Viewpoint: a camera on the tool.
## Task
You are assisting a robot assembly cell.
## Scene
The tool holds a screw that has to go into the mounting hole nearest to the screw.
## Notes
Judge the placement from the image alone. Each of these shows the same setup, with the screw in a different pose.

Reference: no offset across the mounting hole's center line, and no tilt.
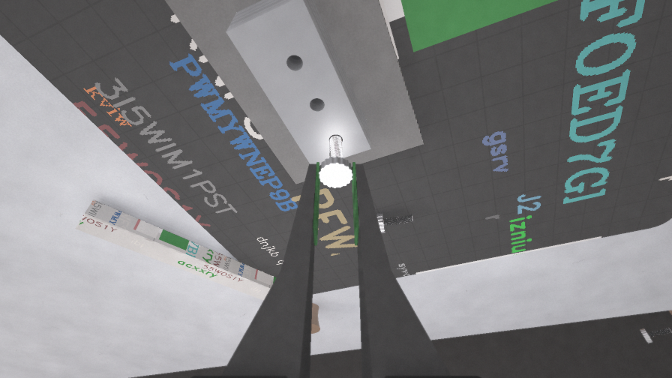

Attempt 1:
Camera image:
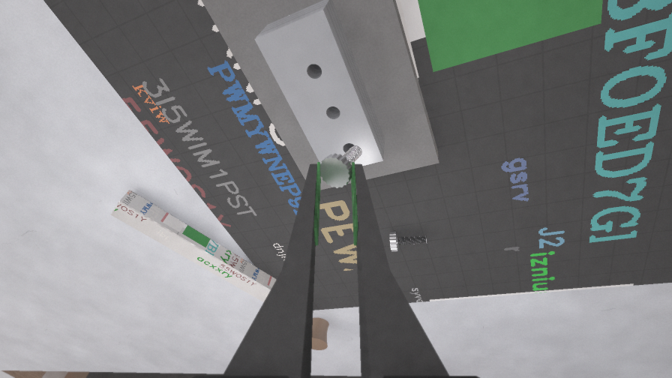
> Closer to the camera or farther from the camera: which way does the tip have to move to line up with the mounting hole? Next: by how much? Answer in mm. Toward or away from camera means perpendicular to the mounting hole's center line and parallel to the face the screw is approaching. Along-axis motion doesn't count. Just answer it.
Farther, 2.2 mm
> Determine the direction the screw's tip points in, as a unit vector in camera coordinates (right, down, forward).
[0.43, -0.46, 0.77]
